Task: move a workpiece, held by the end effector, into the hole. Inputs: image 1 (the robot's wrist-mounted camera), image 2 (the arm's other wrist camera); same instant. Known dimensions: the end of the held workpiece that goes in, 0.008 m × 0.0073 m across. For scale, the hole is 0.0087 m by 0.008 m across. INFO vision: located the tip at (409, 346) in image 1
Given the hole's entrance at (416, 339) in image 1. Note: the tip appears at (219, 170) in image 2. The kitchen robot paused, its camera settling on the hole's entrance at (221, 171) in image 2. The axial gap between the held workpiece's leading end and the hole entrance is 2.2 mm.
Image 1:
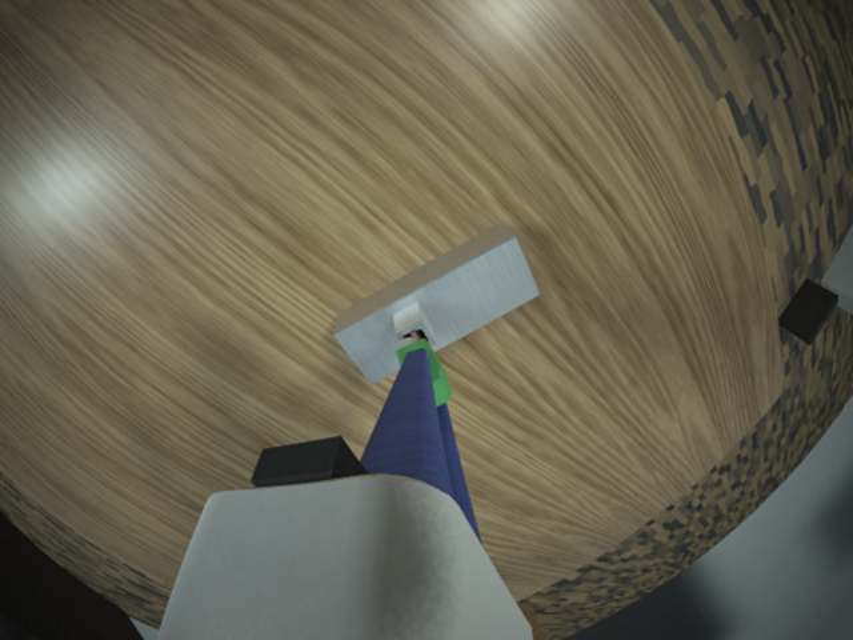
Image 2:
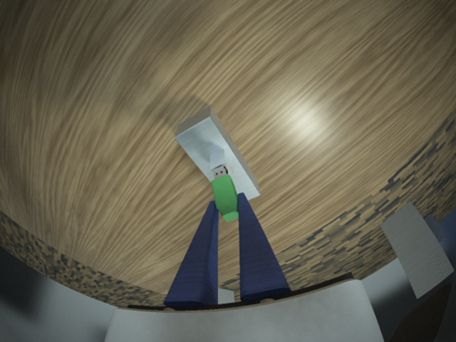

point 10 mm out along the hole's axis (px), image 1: (419, 352)
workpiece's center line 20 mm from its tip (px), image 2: (225, 191)
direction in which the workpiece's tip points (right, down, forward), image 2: [-0.21, -0.67, 0.71]
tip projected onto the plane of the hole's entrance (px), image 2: (219, 168)
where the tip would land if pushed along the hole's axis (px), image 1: (409, 343)

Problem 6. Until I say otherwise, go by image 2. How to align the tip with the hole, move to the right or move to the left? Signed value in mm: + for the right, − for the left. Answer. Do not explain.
2

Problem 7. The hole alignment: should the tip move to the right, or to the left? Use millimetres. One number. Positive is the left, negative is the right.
-2

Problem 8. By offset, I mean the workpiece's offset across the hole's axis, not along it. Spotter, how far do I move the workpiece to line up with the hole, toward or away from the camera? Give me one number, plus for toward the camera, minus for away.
-3 mm

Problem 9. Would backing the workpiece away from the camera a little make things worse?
No

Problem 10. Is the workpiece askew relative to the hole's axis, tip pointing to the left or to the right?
left

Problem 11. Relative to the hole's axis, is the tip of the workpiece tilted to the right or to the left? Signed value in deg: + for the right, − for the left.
-8

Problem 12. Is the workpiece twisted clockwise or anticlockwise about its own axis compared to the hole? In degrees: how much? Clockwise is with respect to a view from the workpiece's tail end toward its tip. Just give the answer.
9 degrees clockwise

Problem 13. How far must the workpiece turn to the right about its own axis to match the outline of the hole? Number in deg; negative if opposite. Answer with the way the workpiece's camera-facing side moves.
-9

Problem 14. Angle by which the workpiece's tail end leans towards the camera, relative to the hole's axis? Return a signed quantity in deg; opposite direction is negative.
-6
